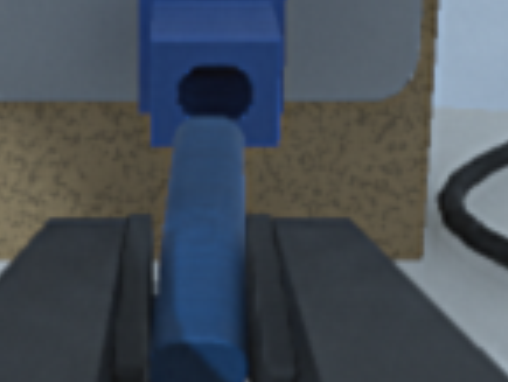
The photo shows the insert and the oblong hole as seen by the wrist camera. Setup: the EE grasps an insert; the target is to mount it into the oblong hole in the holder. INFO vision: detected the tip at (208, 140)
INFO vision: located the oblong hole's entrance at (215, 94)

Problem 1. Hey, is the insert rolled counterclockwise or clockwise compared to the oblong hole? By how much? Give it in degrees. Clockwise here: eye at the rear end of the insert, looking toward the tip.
0°
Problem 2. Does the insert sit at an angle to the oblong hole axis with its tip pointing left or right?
Right
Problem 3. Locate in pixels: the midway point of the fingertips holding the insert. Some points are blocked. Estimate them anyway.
(199, 273)
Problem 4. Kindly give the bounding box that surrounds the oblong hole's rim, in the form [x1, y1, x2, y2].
[177, 65, 253, 122]
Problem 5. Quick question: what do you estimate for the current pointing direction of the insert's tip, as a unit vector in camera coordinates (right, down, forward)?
[0.03, -0.38, 0.92]
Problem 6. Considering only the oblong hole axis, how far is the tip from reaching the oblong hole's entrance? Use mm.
Hard to tell when looking along the axis: roughly 0 to 15 mm. A side view would settle it.
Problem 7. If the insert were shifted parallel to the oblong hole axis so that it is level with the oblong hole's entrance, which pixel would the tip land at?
(207, 125)
